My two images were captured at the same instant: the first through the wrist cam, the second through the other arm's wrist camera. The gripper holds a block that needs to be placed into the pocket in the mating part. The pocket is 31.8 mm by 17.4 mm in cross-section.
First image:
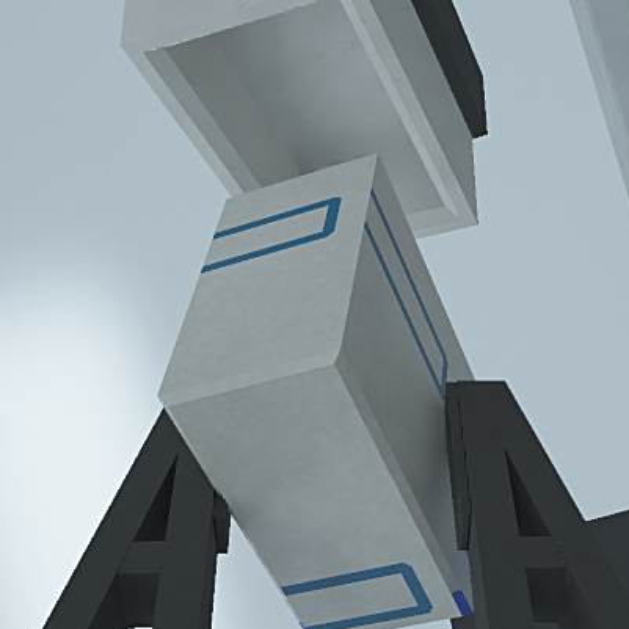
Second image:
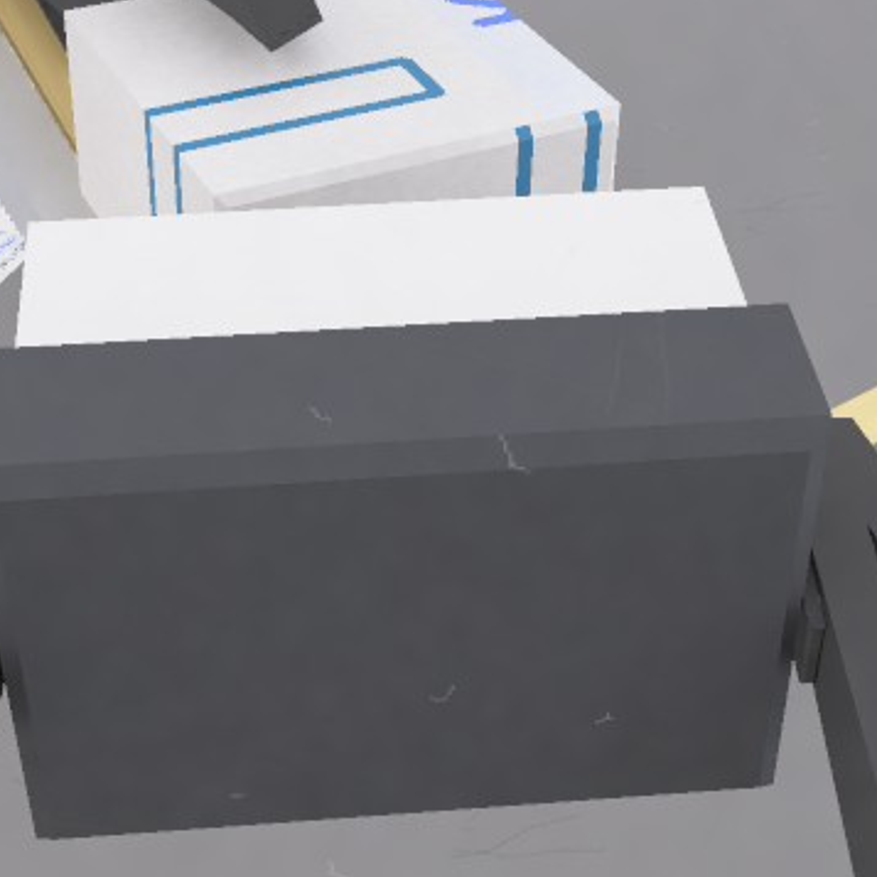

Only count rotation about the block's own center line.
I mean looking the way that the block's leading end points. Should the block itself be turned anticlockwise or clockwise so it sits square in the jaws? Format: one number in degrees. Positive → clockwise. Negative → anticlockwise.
22
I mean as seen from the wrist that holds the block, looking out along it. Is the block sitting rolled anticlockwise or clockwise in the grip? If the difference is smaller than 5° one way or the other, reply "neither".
anticlockwise
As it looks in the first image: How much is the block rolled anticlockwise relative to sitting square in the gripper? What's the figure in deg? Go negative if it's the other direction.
22
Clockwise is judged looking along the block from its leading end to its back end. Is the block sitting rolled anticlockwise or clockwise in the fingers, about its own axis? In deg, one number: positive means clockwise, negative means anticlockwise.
22
